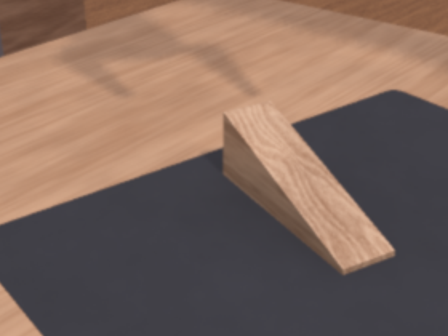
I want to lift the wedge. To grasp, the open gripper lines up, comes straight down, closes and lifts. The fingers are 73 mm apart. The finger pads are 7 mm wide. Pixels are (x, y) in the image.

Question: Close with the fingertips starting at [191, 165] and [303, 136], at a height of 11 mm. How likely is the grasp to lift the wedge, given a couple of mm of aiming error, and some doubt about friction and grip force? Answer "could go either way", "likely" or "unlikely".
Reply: likely
